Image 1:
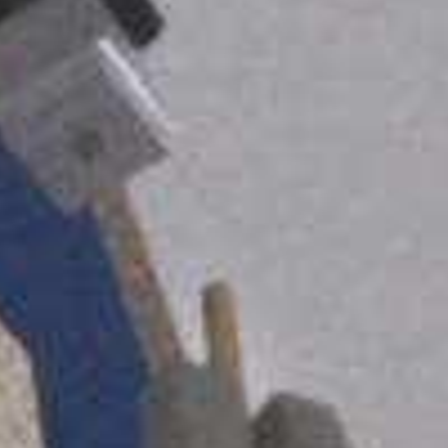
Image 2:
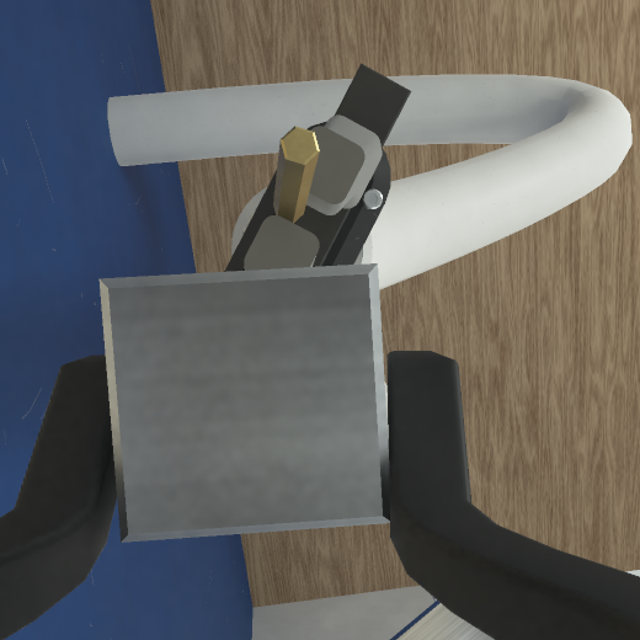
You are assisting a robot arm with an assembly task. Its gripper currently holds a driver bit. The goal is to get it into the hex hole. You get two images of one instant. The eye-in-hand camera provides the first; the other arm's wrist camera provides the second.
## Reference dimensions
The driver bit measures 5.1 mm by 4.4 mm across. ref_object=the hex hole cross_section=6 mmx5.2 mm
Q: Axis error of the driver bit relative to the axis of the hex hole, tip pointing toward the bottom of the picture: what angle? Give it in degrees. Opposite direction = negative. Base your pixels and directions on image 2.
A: -8
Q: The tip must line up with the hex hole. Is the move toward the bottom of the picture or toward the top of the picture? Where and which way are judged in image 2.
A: Down
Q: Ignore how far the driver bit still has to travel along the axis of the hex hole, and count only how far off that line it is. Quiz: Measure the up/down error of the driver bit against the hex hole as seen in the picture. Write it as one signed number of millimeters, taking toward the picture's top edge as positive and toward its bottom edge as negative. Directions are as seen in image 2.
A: +27.1 mm
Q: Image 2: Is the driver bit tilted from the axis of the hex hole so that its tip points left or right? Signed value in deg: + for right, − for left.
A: 5
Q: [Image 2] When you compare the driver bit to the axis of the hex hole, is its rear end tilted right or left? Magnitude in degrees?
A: Left, 5 deg
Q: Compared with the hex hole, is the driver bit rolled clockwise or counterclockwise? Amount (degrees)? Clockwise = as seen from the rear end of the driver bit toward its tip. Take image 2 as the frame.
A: Counterclockwise, 19 deg
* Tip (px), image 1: (216, 292)
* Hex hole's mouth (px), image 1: (86, 146)
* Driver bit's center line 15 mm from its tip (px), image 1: (224, 356)
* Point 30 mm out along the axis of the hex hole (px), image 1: (113, 269)
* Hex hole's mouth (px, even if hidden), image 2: (271, 370)
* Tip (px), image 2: (300, 144)
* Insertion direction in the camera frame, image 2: [0.07, 0.08, -0.99]
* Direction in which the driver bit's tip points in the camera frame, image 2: [0.15, -0.06, -0.99]
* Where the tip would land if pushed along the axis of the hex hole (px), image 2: (297, 128)
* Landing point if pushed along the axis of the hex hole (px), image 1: (200, 244)
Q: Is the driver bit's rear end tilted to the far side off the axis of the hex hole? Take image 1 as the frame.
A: No
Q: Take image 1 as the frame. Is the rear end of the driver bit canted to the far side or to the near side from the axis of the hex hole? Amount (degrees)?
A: Near side, 6 deg
